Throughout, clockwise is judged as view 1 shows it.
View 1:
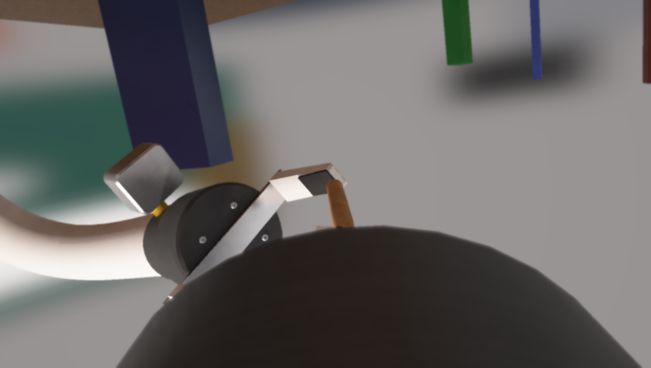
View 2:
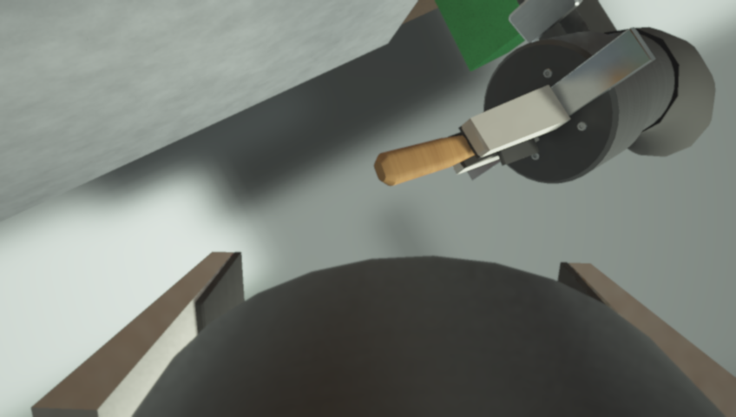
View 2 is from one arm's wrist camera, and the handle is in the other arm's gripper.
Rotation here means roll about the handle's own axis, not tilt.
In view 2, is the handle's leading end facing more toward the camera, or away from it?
Toward

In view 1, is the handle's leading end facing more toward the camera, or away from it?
Away

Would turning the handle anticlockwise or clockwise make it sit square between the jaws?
Clockwise
